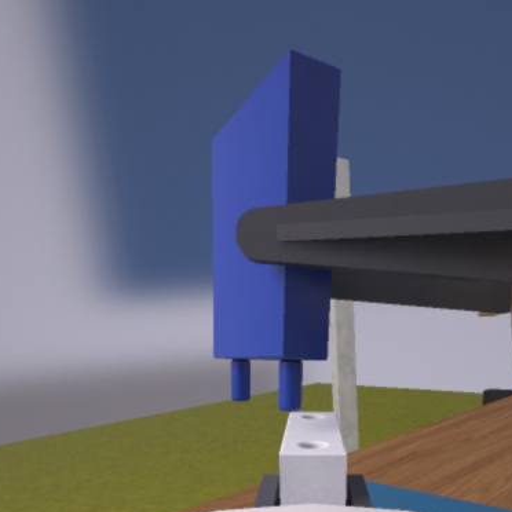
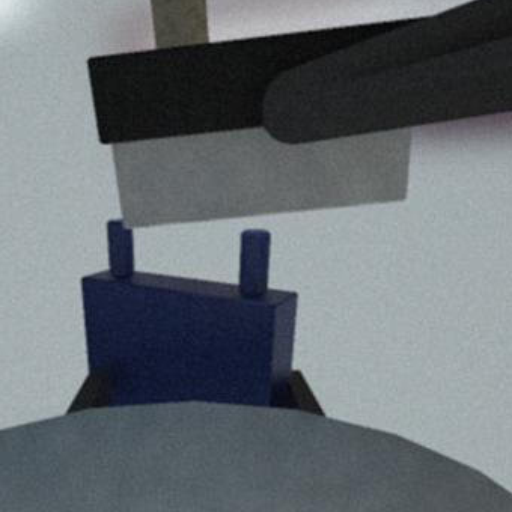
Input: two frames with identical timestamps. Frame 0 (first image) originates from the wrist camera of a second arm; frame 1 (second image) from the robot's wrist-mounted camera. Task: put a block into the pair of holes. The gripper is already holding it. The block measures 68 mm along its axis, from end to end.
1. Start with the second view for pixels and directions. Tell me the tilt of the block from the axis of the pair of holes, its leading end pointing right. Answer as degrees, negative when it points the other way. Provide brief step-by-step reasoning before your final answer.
Leading end at (182, 224)
30 mm back along its center line: (183, 366)
If it were straight, that would be at (196, 363)
The difference has a component of 12.9 px left
At about 4.51 px/mm, that's 12.9 / 4.51 = 2.9 mm
Its tail end leans asin(2.9 / 30) = 6° that way, so its leading end points right
Answer: 6

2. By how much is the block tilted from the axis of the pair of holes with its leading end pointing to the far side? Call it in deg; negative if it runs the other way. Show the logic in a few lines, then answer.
Leading end at (182, 224)
30 mm back along its center line: (183, 366)
If it were straight, that would be at (196, 363)
The difference has a component of 2.4 px to the near side
At about 1.86 px/mm, that's 2.4 / 1.86 = 1.3 mm
Its tail end leans asin(1.3 / 30) = 2° that way, so its leading end points to the far side
Answer: 2

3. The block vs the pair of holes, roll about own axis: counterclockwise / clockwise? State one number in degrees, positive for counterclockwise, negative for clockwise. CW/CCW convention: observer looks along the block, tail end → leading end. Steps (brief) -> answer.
Across its leading end, its midline runs from (109, 219) to (269, 231)
Matched to the pair of holes, that would run from (90, 224) to (276, 224)
So it's rolled about 30° counterclockwise
Answer: 30

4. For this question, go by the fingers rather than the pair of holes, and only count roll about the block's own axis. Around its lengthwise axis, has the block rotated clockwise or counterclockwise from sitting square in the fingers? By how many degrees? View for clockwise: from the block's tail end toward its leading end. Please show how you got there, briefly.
Across its leading end, its midline runs from (109, 219) to (269, 231)
Square in the fingers, that would run from (90, 224) to (276, 224)
So it's rolled about 30° counterclockwise
Answer: counterclockwise, 30°

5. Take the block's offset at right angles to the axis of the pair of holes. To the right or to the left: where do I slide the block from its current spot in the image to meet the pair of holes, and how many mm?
To the right, 13.9 mm

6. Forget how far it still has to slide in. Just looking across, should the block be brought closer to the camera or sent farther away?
closer

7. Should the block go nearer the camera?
Yes
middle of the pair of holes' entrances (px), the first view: (313, 429)
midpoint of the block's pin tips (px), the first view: (262, 405)
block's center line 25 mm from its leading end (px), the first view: (264, 305)
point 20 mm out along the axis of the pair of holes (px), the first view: (313, 342)
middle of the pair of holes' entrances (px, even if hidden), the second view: (258, 209)
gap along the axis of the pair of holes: 3.5 mm
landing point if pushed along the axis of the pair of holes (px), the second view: (181, 206)
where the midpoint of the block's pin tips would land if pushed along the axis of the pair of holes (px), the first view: (263, 418)

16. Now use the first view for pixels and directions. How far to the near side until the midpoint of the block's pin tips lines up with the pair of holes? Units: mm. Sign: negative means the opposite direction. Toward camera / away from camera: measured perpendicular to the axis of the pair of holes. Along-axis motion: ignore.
14.3

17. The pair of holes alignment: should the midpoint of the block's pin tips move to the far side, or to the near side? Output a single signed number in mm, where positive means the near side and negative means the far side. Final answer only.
14.3
